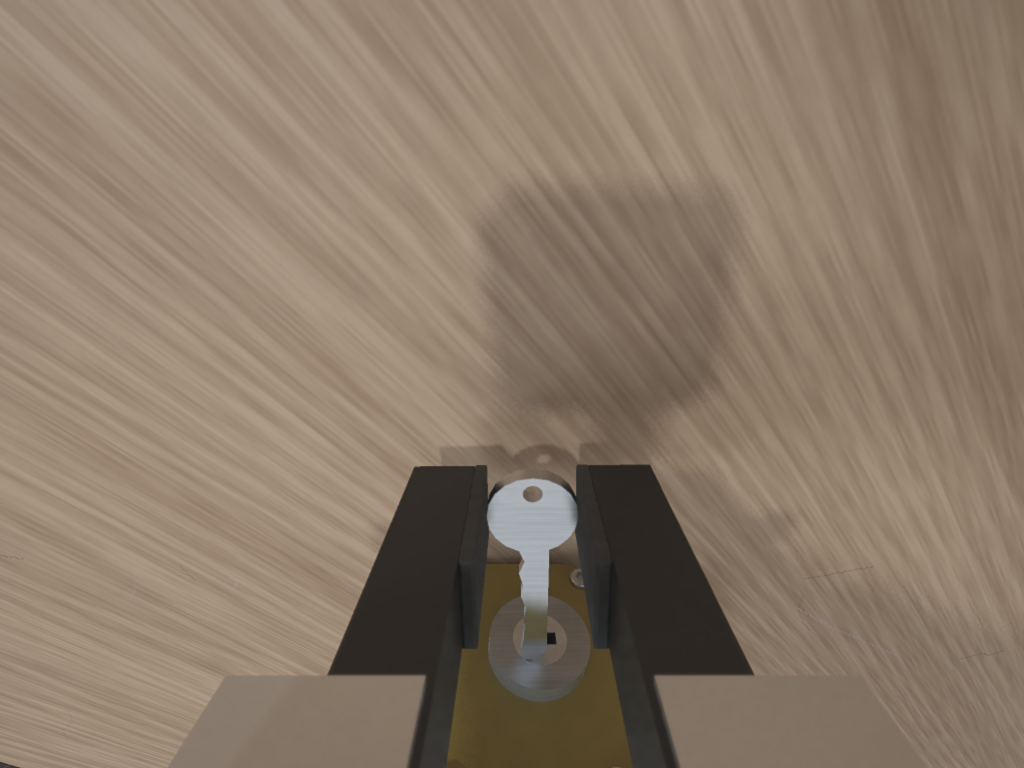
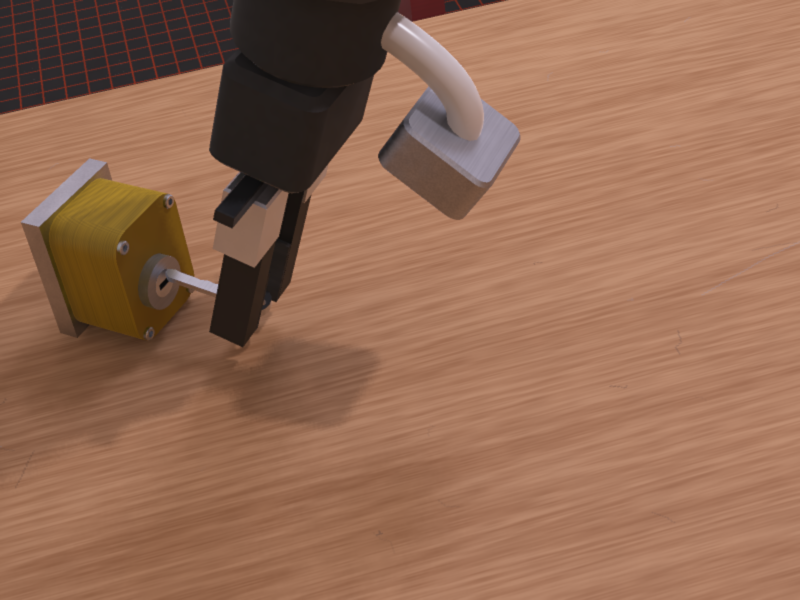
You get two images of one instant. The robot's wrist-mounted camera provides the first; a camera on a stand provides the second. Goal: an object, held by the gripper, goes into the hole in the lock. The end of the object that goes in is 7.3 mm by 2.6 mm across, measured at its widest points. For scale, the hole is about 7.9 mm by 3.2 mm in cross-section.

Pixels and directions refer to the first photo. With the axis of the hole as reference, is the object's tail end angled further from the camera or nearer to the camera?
Further

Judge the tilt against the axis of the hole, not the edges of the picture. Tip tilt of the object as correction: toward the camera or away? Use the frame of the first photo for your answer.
As correction, the tip should be tilted 9° away from the camera.

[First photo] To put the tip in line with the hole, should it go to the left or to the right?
Right

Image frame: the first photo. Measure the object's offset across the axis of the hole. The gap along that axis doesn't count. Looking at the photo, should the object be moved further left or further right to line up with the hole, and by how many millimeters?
Further right, 1.5 mm

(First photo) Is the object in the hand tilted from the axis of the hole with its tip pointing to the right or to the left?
Right

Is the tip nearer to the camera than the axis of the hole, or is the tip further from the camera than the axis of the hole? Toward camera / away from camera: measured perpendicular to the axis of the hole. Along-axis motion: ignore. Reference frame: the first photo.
Nearer

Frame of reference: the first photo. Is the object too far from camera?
No

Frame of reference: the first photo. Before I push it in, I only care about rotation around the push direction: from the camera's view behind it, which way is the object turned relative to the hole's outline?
Clockwise

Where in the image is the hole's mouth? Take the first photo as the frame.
(540, 638)

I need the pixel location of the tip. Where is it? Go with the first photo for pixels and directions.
(530, 654)

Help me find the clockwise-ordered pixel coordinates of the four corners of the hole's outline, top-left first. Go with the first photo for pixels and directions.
(523, 632), (555, 632), (556, 644), (524, 645)

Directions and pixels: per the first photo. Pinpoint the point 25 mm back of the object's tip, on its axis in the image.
(531, 573)

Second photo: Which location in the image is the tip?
(166, 272)

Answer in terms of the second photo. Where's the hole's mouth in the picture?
(164, 282)

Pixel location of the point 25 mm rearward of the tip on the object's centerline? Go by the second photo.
(216, 289)

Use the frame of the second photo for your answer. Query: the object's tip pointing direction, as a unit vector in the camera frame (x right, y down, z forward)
[-0.92, -0.31, 0.23]

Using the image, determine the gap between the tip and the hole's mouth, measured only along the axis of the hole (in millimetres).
0.5

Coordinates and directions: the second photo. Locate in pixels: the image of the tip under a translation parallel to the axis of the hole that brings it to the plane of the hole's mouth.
(165, 272)

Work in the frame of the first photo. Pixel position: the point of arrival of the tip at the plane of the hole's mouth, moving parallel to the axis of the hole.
(530, 655)
